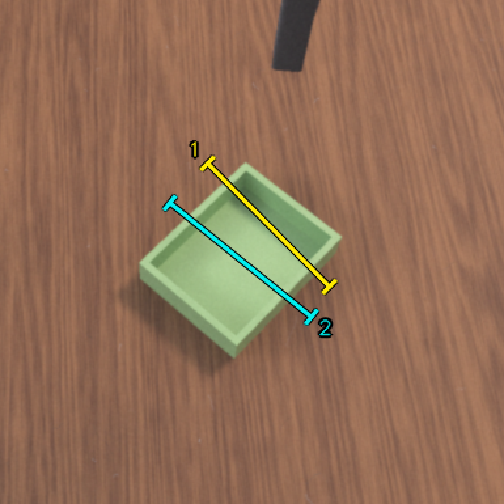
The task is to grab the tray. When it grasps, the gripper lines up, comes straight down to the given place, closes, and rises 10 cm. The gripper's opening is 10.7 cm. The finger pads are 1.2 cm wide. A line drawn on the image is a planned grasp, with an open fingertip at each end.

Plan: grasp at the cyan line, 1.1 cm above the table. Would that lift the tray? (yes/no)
yes
